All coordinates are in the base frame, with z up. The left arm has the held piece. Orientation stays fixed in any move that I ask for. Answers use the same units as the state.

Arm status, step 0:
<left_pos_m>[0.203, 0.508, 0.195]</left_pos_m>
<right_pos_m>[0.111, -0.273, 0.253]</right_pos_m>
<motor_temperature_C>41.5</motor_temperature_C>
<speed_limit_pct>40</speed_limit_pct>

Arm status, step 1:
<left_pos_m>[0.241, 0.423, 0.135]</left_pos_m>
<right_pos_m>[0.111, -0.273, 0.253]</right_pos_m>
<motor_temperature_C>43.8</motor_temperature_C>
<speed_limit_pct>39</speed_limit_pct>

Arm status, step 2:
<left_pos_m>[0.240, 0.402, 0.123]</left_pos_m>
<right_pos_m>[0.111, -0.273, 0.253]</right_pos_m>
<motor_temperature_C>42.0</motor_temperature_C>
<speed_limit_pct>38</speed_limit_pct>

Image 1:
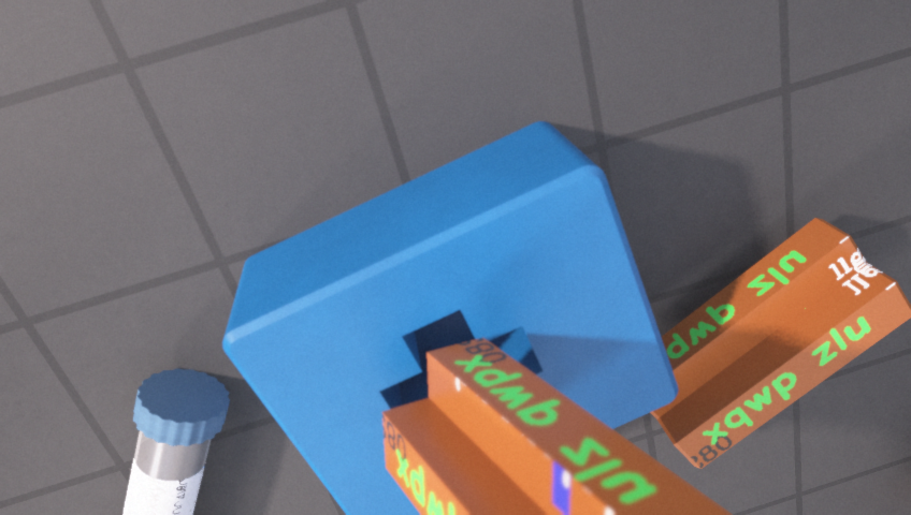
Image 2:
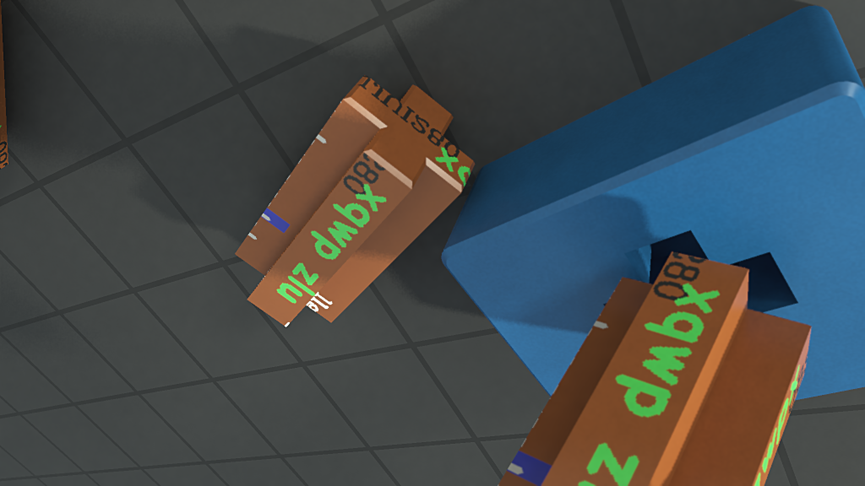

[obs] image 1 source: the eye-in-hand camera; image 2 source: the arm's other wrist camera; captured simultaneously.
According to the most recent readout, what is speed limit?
38%
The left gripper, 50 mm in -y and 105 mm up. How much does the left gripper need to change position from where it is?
[0.000, -0.050, 0.105]
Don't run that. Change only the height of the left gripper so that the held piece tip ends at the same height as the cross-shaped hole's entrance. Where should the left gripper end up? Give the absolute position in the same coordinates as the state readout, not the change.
[0.240, 0.402, 0.115]
